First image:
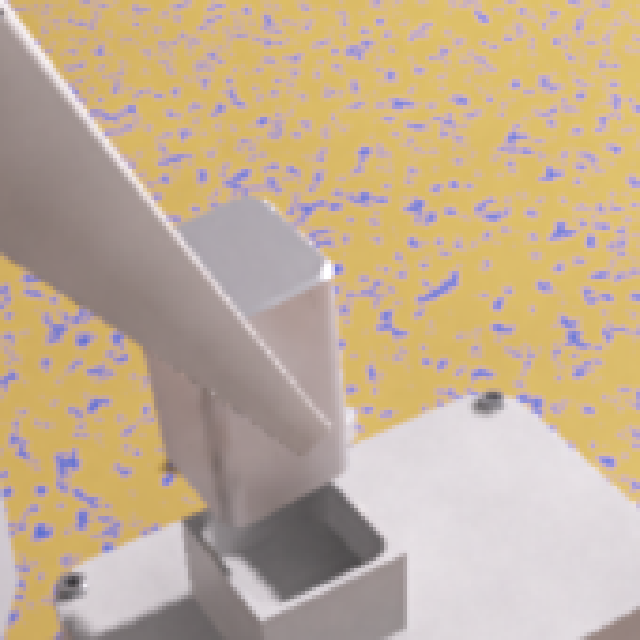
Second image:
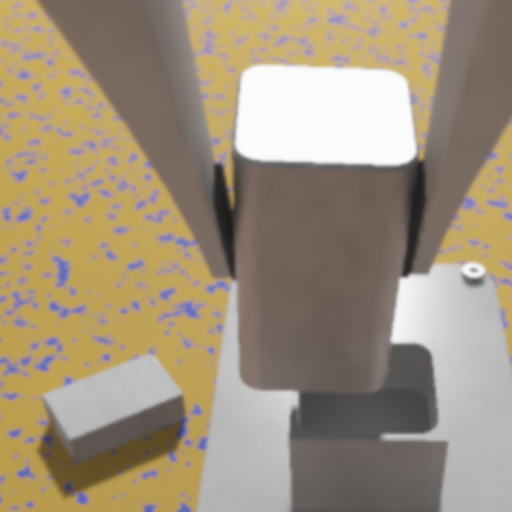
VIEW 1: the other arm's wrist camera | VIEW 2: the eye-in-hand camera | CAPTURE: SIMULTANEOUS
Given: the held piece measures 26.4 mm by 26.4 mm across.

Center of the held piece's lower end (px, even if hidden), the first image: (256, 457)
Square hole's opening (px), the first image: (292, 535)
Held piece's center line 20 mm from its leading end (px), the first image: (244, 377)
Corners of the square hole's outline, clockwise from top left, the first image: (190, 520), (317, 465), (396, 550), (264, 612)
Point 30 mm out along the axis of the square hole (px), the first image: (282, 407)
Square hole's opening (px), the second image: (367, 385)
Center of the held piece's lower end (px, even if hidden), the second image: (312, 342)
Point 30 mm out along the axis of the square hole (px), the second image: (371, 255)
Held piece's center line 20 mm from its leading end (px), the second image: (317, 256)
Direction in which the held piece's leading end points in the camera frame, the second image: [-0.05, 0.63, 0.77]
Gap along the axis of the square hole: 11 mm
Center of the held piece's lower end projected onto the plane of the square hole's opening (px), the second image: (313, 387)
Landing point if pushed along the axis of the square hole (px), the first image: (260, 503)

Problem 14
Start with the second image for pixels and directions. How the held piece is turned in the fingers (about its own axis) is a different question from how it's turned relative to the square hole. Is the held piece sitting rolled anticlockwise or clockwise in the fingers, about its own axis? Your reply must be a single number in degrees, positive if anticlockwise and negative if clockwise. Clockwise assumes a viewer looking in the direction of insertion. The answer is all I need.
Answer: 0

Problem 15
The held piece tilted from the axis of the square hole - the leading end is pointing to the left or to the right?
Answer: Left

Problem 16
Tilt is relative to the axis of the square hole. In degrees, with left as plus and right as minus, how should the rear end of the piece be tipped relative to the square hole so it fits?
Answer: +3°

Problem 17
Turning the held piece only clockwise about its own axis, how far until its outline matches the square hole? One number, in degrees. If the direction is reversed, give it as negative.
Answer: 2

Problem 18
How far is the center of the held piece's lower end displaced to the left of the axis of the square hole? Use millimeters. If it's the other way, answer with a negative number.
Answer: 10

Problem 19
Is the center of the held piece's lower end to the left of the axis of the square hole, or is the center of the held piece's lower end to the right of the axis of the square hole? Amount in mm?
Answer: 10 mm left

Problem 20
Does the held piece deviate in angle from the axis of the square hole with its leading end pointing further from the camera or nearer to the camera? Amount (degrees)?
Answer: 4° further

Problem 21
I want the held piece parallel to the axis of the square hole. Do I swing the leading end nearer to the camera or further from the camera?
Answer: Nearer

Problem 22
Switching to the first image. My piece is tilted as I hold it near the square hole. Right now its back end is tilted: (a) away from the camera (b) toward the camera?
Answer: b

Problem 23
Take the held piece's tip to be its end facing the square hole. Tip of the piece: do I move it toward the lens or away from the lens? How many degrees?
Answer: Toward the lens, 5°
